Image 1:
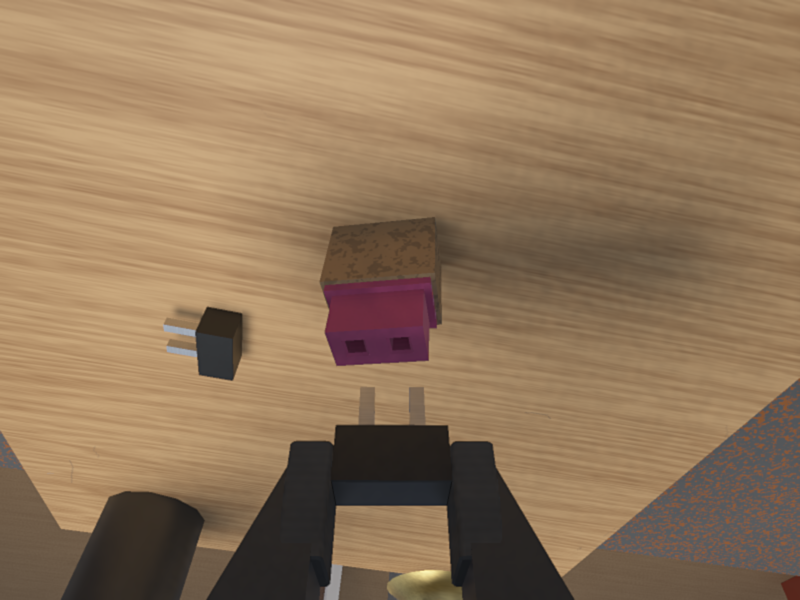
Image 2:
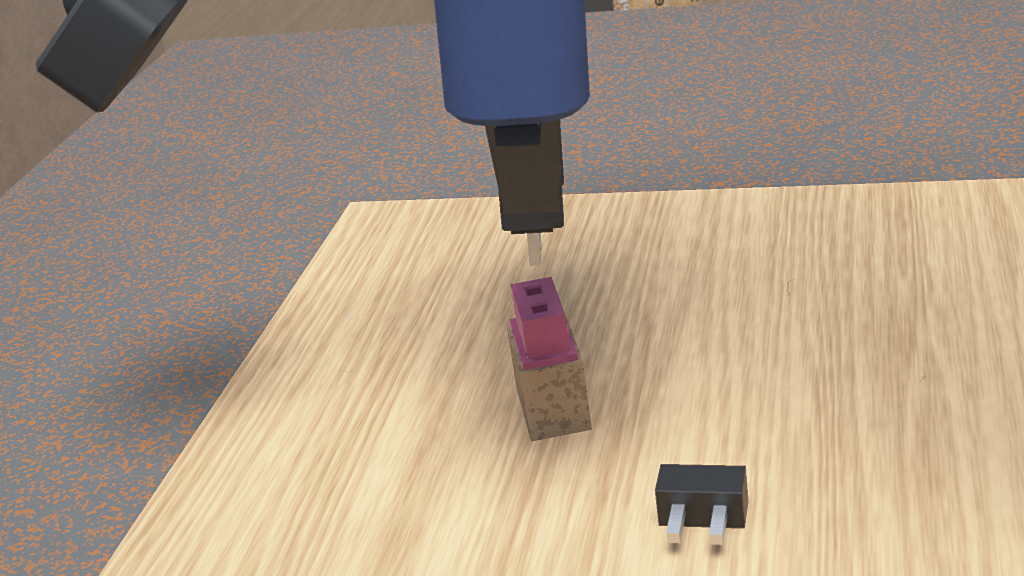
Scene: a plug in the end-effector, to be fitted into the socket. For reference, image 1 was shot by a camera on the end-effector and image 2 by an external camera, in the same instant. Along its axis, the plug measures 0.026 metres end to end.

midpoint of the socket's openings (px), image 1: [377, 347]
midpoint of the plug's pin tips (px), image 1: [392, 390]
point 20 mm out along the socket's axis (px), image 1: [370, 410]
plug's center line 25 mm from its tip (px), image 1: [391, 489]
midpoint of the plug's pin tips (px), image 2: [535, 255]
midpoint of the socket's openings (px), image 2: [537, 298]
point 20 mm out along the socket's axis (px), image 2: [528, 243]
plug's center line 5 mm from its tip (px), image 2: [534, 241]
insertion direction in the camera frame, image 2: [0.14, 0.87, 0.47]
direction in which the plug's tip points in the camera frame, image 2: [0.08, 0.90, 0.43]
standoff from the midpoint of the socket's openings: 13 mm
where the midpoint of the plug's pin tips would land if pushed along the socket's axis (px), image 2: [540, 291]
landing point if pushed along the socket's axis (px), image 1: [395, 350]
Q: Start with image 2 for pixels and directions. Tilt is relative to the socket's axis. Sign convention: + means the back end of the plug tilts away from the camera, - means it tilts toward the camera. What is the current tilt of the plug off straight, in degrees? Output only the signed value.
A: +3
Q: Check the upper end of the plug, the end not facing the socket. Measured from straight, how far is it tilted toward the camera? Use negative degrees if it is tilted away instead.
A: -3°
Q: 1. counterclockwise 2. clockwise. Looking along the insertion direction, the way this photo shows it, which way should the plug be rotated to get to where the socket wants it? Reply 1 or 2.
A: 1
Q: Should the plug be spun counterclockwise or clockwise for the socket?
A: Counterclockwise
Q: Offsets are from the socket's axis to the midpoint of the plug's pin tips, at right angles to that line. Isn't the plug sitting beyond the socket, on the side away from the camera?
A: Yes
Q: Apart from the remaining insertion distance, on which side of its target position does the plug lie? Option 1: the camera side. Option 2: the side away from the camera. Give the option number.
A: 2
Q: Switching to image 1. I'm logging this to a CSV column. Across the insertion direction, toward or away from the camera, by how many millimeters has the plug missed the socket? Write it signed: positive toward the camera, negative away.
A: -1
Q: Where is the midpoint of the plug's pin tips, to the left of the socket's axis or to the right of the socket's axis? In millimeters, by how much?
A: right, 5 mm
